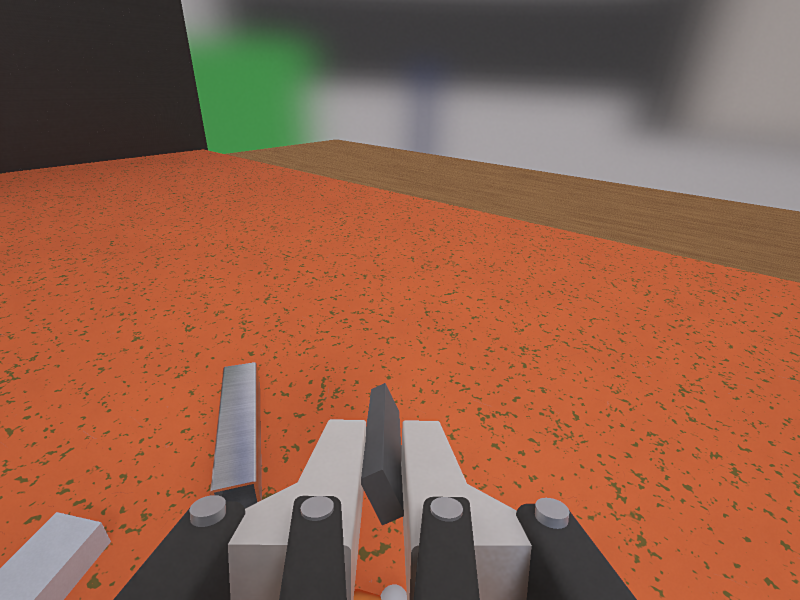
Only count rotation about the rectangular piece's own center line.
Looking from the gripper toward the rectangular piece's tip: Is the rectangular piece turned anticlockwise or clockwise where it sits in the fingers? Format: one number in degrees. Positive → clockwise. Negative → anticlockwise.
-26.1

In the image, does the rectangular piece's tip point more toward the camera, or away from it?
away
